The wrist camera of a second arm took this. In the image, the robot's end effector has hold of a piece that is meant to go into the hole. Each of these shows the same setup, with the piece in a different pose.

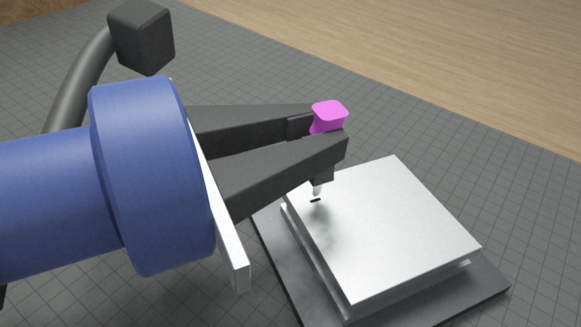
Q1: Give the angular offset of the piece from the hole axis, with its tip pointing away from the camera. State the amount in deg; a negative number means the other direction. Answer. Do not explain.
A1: 0
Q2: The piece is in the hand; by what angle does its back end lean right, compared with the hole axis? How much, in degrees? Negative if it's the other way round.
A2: 0
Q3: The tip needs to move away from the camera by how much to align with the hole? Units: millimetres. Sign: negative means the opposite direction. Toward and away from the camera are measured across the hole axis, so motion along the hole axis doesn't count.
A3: 0
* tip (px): (316, 196)
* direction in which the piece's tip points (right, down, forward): [-0.06, 0.73, 0.68]

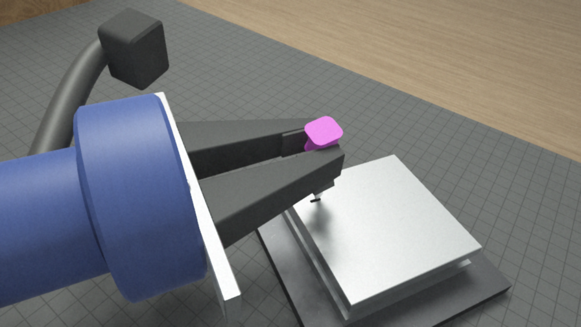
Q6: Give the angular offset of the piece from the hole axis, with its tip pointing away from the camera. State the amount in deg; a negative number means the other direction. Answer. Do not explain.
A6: +12
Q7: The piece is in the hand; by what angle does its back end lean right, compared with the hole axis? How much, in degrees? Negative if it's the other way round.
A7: -3
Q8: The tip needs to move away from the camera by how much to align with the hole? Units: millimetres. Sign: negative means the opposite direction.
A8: -1
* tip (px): (318, 197)
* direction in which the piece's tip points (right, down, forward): [0.03, 0.58, 0.81]

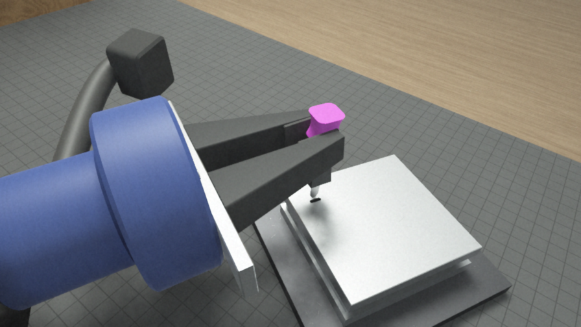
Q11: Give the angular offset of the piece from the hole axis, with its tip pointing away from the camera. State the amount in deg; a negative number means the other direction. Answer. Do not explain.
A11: 0
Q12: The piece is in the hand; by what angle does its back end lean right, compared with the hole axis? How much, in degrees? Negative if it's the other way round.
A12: 0
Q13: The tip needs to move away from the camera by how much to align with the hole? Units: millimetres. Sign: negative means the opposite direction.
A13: -2
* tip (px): (313, 197)
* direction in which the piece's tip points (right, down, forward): [-0.06, 0.73, 0.68]

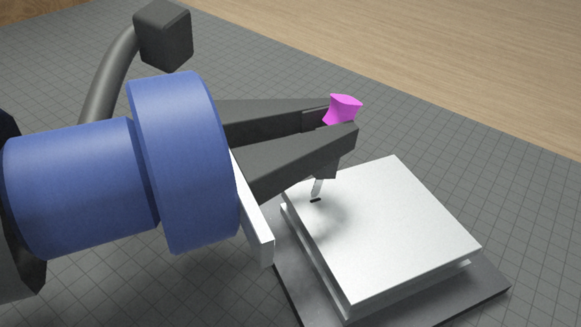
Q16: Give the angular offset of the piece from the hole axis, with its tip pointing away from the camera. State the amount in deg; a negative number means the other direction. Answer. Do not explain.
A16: -18
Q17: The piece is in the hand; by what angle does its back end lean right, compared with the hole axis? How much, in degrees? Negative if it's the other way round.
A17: +8
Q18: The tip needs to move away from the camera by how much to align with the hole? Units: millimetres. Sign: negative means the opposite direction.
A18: 0
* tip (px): (313, 197)
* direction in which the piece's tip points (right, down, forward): [-0.25, 0.87, 0.43]

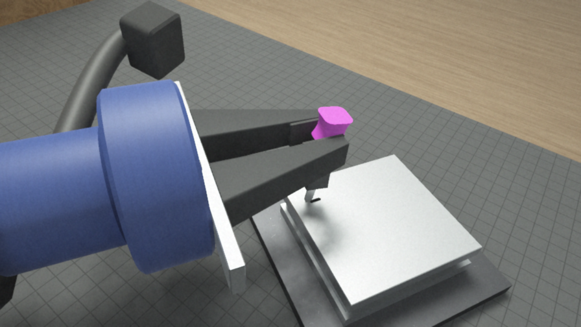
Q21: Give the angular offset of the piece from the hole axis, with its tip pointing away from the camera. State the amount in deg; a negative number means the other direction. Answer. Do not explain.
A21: -4
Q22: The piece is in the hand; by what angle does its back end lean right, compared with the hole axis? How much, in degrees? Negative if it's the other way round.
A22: +7
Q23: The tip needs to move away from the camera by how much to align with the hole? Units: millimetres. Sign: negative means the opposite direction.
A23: +3
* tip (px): (307, 201)
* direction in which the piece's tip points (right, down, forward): [-0.19, 0.75, 0.63]

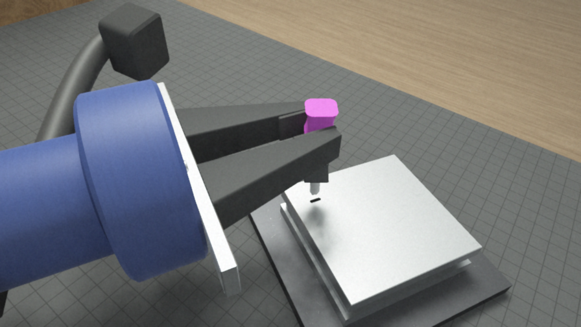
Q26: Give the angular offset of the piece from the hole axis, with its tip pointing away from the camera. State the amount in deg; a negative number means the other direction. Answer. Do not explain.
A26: +1
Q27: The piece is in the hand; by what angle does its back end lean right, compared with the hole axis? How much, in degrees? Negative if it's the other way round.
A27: -3
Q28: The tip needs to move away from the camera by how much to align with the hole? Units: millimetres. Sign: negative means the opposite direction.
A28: +1
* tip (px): (314, 194)
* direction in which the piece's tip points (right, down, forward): [-0.01, 0.73, 0.69]

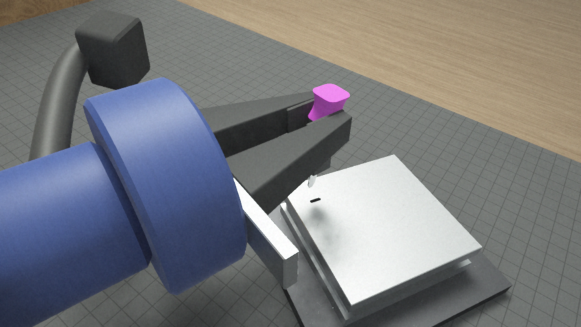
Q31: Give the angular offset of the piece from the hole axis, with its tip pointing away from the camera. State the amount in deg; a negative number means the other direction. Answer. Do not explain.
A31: -5
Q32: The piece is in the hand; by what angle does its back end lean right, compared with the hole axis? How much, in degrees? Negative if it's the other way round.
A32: +3
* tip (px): (310, 187)
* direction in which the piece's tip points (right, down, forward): [-0.13, 0.77, 0.63]
